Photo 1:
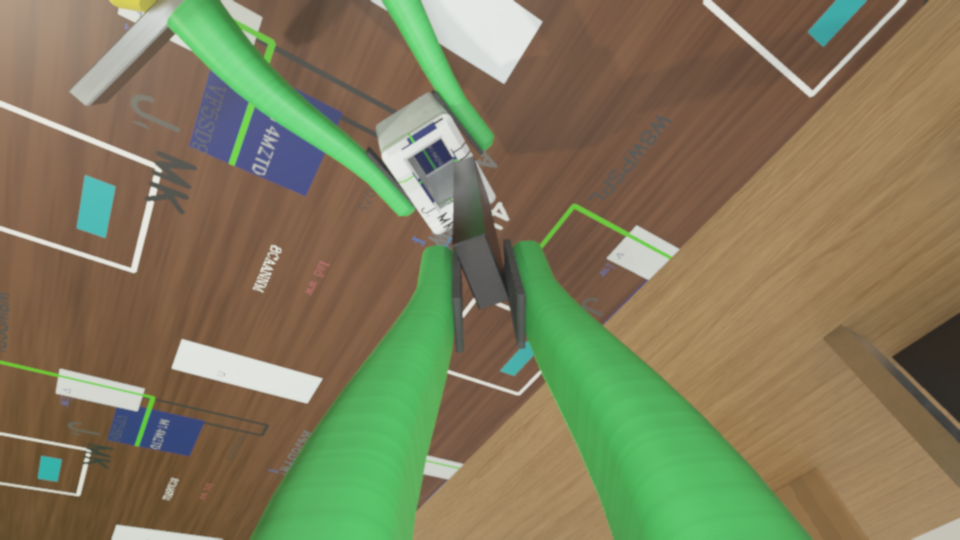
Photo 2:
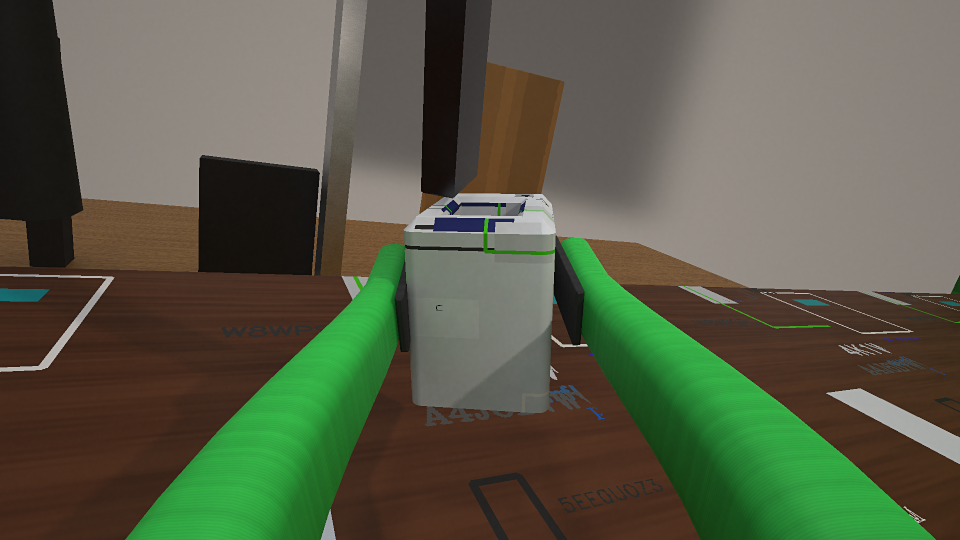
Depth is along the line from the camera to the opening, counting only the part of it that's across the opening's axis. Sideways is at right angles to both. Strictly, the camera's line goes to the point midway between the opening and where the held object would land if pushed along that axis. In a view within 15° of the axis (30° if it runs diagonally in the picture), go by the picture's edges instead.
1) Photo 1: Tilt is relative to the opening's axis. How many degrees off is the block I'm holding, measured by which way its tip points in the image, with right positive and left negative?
7°
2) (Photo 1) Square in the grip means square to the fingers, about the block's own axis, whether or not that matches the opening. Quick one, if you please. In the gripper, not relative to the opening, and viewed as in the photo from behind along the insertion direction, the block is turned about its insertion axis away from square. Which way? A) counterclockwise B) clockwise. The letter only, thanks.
A
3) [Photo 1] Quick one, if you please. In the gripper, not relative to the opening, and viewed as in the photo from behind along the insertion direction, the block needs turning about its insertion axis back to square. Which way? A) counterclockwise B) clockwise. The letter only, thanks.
B
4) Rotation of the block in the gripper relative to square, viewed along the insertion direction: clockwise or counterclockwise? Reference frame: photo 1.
Counterclockwise
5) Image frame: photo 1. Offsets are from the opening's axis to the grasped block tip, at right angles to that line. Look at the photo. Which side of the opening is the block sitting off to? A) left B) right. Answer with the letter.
B
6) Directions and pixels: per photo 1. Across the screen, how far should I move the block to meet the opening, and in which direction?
8 mm to the left
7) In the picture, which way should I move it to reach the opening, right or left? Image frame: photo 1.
left
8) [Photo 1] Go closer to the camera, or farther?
Closer.
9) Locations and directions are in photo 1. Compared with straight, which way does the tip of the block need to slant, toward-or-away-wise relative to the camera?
Toward the camera
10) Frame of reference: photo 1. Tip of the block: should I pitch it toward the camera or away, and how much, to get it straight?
Toward, 12°
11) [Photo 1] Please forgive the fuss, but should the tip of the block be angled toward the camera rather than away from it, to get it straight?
Yes
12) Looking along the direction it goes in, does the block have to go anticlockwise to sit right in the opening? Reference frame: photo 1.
Yes
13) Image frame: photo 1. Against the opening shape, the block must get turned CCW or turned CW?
CCW
